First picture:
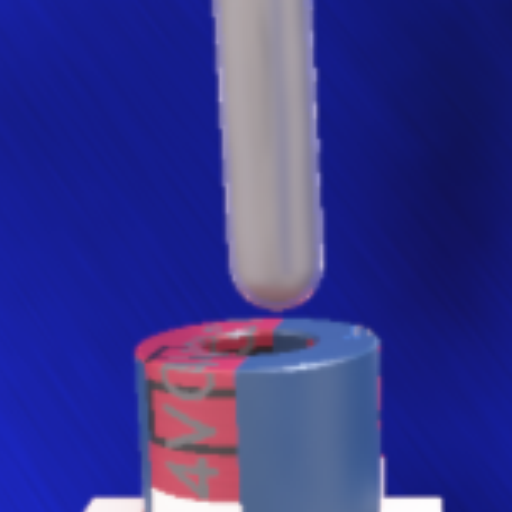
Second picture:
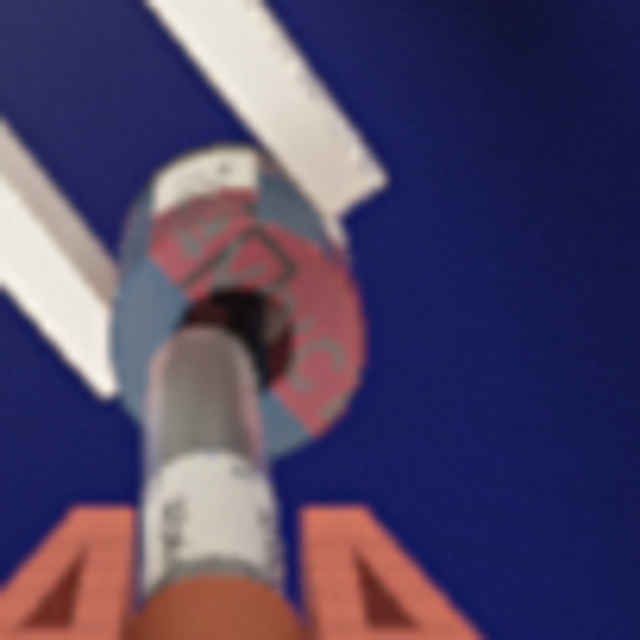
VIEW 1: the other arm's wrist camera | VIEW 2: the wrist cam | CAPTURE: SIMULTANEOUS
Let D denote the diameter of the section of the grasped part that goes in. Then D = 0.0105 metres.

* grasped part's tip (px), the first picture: (279, 308)
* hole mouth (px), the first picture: (259, 341)
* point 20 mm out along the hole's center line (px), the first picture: (252, 170)
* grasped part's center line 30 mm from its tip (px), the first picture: (264, 40)
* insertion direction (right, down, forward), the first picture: [0.00, 0.98, 0.18]
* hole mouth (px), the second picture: (235, 345)
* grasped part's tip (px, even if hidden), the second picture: (200, 361)
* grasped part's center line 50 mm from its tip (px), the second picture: (213, 602)
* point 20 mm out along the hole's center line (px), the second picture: (237, 418)
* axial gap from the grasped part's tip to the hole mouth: 4.4 mm
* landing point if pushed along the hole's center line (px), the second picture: (200, 346)
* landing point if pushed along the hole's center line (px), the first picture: (280, 346)
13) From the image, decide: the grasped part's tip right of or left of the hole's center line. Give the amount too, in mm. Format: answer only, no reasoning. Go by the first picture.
right, 2.4 mm
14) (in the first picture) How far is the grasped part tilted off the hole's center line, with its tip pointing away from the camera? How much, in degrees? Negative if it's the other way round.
-1.5
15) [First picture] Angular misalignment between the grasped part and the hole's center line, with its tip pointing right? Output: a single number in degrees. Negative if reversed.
1.0
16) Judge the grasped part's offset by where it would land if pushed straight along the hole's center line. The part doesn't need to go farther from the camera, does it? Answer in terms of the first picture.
Yes, it does.
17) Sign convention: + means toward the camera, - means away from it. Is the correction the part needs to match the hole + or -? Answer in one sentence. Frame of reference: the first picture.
The correction is -.
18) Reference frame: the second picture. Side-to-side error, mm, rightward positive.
-3.8 mm
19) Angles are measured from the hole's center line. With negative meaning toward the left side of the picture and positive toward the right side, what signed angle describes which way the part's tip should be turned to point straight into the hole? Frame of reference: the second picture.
+1.8°
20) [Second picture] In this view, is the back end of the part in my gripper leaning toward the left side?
No
